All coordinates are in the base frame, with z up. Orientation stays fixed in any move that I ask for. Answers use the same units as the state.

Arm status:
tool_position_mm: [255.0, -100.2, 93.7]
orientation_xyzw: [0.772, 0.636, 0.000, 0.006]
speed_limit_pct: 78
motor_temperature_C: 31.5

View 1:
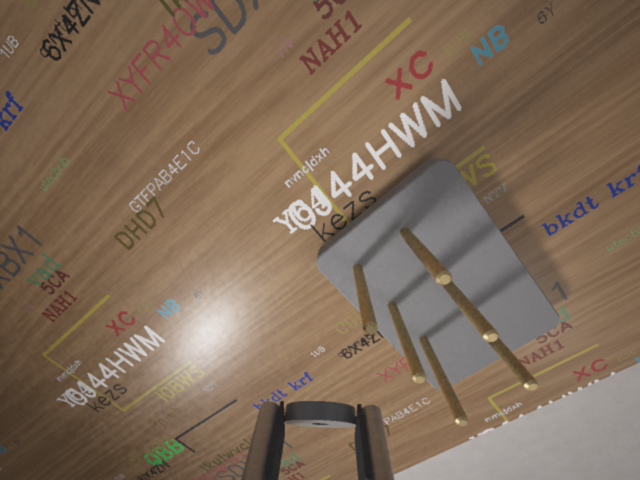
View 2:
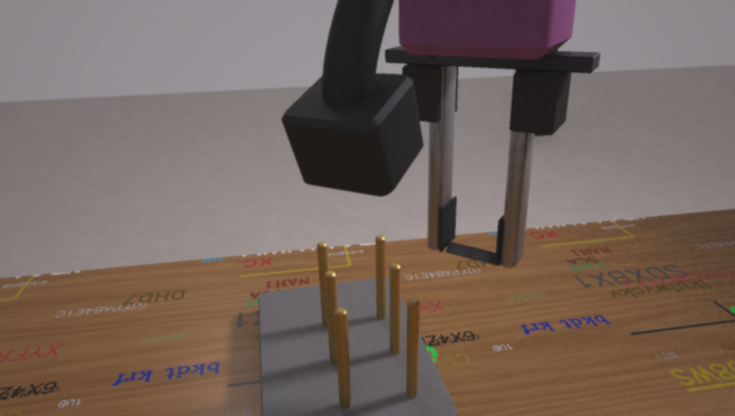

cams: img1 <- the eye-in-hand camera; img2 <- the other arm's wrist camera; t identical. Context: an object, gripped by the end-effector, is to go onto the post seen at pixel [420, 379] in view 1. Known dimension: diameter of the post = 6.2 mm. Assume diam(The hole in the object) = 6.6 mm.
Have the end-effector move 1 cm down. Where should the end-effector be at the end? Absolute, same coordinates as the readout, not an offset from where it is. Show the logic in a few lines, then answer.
Now at [255.0, -100.2, 93.7]
Move by [0.0, 0.0, -10.0]
x: 255.0 + 0.0 = 255.0
y: -100.2 + 0.0 = -100.2
z: 93.7 - 10.0 = 83.7
Answer: [255.0, -100.2, 83.7]
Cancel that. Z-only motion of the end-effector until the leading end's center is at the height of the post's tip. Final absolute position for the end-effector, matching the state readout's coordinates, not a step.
[255.0, -100.2, 78.4]
